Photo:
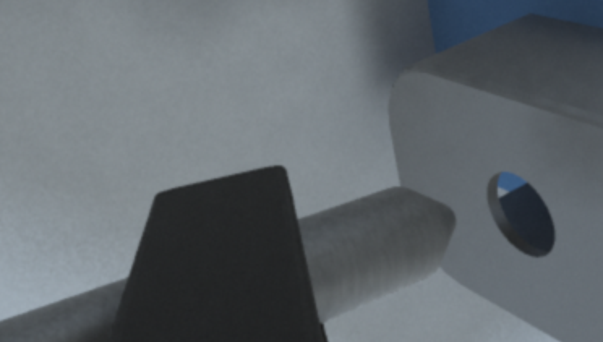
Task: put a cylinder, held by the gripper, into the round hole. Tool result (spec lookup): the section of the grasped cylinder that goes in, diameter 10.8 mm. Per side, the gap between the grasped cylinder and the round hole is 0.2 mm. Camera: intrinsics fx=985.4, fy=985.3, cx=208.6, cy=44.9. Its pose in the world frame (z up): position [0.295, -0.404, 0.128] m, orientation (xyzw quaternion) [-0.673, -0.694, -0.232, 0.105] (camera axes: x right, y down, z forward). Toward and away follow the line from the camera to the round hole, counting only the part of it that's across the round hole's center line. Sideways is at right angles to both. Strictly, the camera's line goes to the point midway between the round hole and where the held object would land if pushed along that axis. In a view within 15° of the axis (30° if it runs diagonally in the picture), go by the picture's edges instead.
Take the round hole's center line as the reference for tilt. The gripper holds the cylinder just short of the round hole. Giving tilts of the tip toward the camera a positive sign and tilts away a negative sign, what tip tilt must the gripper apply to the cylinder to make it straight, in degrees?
+15°
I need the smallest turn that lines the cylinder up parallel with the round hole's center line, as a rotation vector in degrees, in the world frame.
[9, 3, 12]
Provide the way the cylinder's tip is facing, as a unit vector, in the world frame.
[-0.11, 0.98, -0.17]
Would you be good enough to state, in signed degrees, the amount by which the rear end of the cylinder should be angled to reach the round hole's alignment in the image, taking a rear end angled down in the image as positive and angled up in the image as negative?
+4°
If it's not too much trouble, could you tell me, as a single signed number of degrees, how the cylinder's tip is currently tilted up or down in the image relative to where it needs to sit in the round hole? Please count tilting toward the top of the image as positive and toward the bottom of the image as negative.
-4°
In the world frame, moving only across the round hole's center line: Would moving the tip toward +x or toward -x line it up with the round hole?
+x
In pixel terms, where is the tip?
(444, 218)
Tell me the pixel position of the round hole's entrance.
(519, 214)
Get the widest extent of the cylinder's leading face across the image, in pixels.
31 px
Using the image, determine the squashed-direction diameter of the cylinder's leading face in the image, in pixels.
21 px
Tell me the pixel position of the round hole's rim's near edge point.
(544, 202)
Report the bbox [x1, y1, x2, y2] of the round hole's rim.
[486, 171, 555, 257]
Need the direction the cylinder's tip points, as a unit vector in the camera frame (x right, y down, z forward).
[0.80, -0.15, 0.58]
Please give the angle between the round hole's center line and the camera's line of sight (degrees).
56°
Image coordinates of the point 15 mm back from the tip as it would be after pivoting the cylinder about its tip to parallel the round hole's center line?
(342, 271)
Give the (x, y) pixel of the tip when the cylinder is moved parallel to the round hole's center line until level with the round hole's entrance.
(507, 185)
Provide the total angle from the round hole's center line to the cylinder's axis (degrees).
16°
